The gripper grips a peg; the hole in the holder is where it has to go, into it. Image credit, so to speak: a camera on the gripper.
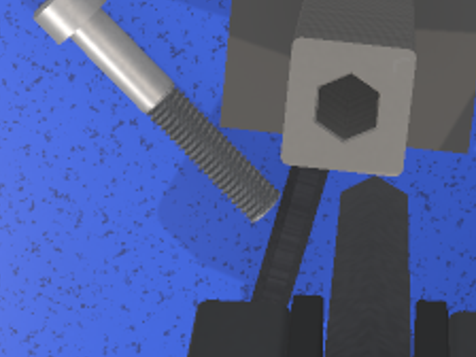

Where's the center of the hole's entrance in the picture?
(348, 107)

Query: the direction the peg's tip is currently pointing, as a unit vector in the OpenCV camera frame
[0.02, -0.17, 0.99]

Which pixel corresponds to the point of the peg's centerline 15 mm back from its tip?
(370, 285)

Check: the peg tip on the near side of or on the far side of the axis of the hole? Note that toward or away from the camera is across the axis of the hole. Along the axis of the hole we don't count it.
Near side

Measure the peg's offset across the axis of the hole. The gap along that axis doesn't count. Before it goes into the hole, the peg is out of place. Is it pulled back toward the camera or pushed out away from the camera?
Pulled back

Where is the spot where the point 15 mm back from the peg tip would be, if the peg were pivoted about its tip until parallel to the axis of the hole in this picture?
(370, 285)

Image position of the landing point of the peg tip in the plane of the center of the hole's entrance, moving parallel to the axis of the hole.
(378, 87)

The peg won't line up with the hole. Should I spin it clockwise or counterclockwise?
Spin it 4° clockwise.

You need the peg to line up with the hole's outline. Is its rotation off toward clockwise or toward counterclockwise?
It's off toward counterclockwise.

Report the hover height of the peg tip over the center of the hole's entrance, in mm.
36.3 mm

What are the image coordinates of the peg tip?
(373, 211)
